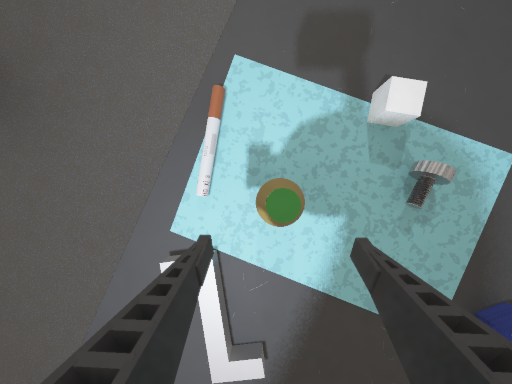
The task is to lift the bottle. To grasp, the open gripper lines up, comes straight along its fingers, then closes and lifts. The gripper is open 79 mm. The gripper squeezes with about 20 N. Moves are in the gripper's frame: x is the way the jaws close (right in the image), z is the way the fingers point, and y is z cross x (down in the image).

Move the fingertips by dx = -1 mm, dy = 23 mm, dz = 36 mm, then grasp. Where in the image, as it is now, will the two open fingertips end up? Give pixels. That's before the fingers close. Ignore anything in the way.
[226, 234] and [324, 236]

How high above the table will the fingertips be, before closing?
95 mm

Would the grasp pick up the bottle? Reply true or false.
false
